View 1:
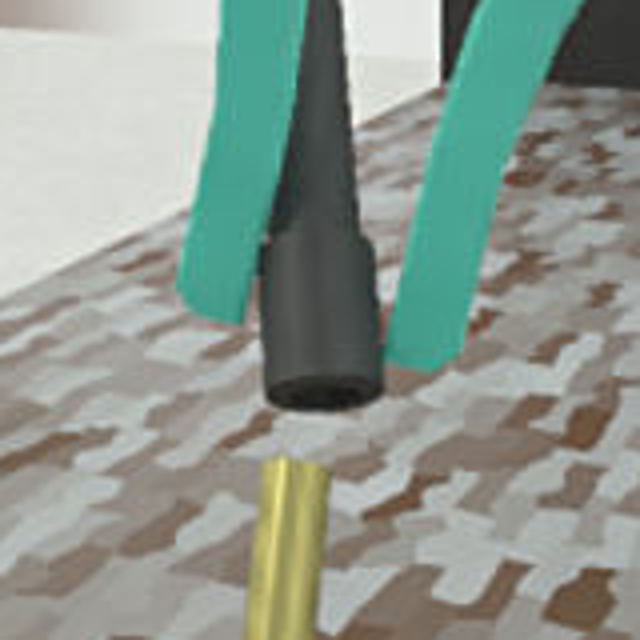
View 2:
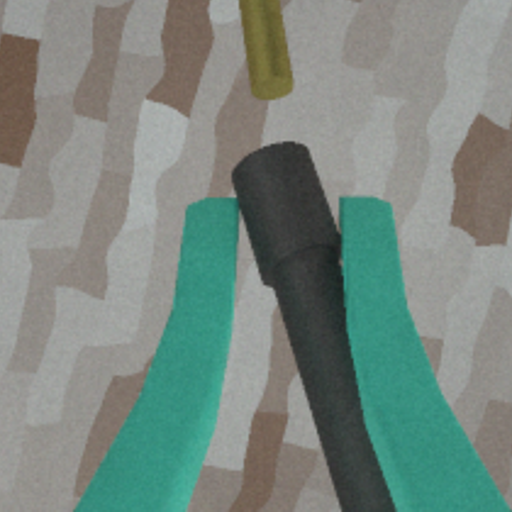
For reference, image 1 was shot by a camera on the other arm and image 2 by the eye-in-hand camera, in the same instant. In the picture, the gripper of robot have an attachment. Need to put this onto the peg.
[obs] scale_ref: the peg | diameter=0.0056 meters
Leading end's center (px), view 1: (325, 396)
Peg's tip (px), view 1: (297, 468)
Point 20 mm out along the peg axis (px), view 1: (323, 234)
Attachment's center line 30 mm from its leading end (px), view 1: (303, 76)
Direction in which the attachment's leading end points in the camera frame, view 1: [0.05, 0.91, -0.41]
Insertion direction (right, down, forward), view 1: [-0.12, 0.91, -0.40]
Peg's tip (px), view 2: (272, 88)
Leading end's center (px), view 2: (269, 163)
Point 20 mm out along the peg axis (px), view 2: (297, 247)
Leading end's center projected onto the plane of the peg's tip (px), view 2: (261, 108)
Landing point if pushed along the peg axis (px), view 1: (316, 485)
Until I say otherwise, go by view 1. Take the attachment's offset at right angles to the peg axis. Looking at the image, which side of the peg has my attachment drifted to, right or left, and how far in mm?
Right, 1.6 mm
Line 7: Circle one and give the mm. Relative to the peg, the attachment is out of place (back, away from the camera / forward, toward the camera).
Back, away from the camera, 4.6 mm
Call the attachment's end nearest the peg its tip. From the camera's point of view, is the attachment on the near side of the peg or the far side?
The far side.
